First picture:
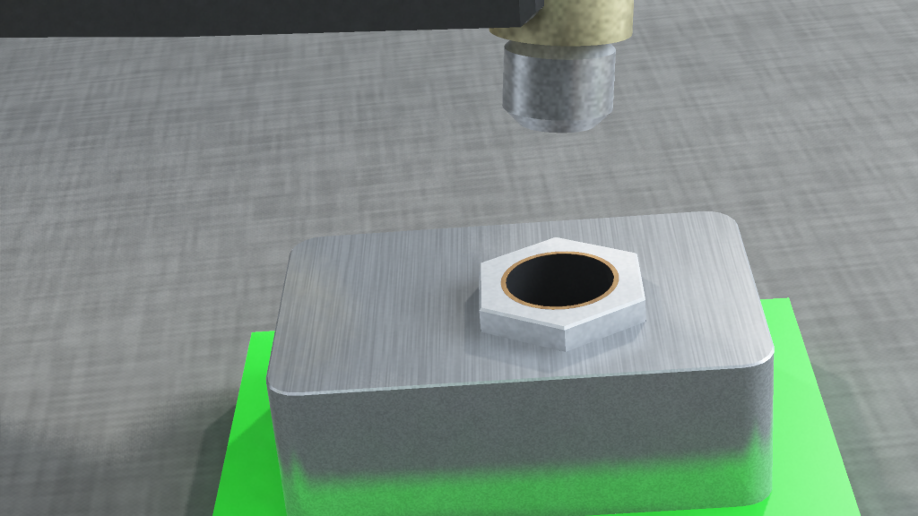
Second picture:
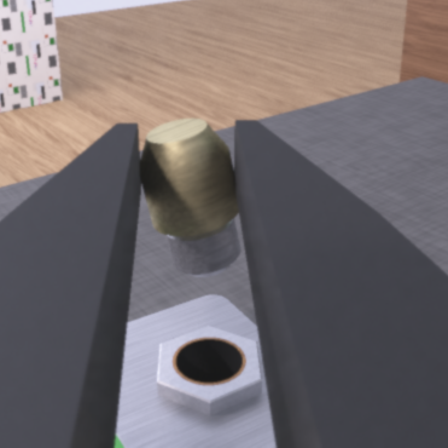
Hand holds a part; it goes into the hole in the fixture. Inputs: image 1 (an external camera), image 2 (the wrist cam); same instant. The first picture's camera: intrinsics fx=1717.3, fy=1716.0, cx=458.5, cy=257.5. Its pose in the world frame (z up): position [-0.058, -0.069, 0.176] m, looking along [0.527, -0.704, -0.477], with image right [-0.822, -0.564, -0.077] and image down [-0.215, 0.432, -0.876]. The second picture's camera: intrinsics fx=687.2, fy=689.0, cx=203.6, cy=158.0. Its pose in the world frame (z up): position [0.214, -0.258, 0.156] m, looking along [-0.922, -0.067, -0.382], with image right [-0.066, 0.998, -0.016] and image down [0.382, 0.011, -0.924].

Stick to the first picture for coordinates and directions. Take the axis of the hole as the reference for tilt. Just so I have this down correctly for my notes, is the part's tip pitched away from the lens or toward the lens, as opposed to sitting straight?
Toward
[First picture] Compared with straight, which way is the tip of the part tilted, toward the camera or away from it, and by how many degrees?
Toward the camera, 10°
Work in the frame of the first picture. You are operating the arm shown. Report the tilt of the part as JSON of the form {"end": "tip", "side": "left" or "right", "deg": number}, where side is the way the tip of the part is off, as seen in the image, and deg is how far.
{"end": "tip", "side": "left", "deg": 5}
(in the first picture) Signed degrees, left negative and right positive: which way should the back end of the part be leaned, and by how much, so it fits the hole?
-5°
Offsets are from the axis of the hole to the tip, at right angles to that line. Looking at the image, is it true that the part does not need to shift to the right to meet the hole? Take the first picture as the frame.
Yes
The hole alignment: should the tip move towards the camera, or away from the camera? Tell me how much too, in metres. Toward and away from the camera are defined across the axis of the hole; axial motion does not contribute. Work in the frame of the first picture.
0.0009 m away
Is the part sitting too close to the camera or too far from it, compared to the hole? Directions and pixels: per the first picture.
Too close
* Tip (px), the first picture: (556, 123)
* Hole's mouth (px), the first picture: (559, 279)
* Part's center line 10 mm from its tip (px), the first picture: (559, 57)
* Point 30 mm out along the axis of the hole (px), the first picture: (550, 106)
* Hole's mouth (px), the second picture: (209, 360)
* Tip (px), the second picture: (209, 263)
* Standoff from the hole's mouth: 0.0276 m
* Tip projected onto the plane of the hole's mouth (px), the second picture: (210, 357)
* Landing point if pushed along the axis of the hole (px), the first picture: (565, 282)
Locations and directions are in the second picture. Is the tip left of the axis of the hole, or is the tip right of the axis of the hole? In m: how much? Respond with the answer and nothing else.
0.0004 m right
